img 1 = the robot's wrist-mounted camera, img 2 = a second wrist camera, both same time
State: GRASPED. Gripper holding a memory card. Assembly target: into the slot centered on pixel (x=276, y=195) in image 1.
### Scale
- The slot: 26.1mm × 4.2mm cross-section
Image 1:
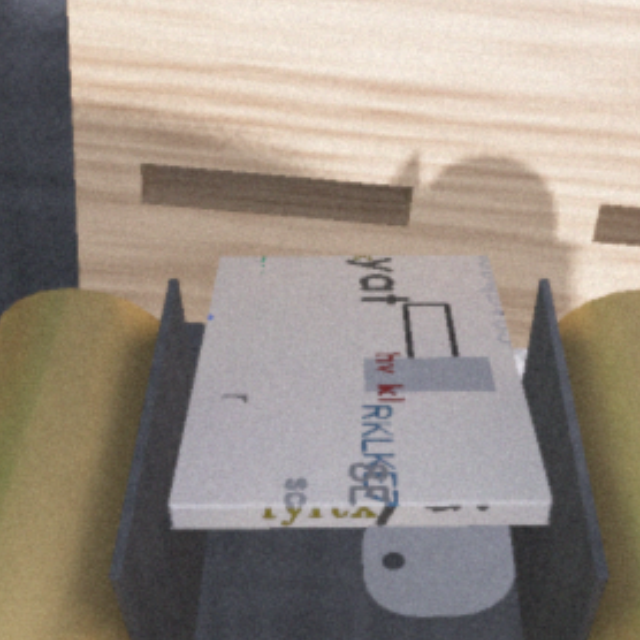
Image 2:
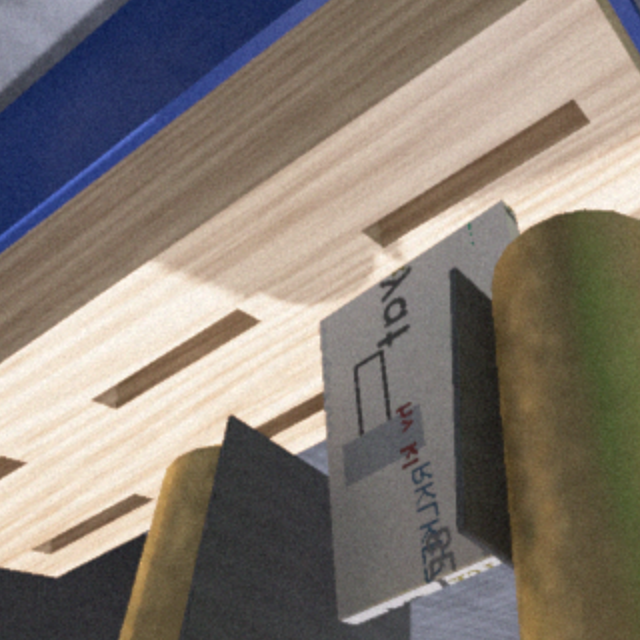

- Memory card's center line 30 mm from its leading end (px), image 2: [453, 552]
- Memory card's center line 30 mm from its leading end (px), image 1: [360, 494]
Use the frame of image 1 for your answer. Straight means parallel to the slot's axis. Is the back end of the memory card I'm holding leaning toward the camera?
No.
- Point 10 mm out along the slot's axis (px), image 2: [493, 253]
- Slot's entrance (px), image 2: [471, 179]
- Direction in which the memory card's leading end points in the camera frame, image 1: [-0.02, -0.53, 0.85]
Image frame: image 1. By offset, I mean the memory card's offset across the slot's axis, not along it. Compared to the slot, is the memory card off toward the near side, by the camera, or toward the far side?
Toward the far side, 3 mm.
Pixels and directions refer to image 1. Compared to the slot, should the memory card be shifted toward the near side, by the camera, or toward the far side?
Toward the near side, 3 mm.
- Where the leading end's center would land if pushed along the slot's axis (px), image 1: [354, 227]
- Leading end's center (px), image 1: [354, 265]
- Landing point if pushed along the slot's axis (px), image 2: [396, 204]
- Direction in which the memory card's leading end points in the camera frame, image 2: [-0.13, -0.81, 0.58]
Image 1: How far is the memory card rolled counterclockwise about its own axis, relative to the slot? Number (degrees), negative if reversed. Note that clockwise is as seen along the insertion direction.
+5
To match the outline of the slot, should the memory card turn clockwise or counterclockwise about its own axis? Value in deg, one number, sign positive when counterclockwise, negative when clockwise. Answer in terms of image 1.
-5
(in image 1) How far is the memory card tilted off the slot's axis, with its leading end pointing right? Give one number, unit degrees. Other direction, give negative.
-1
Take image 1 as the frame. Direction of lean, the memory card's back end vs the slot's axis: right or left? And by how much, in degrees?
Right, 1 degree
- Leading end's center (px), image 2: [410, 267]
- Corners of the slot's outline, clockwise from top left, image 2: [360, 231], [573, 98], [591, 122], [383, 248]
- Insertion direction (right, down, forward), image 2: [-0.19, -0.83, 0.53]
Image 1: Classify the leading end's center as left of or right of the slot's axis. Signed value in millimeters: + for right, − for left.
+8
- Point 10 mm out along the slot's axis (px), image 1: [268, 236]
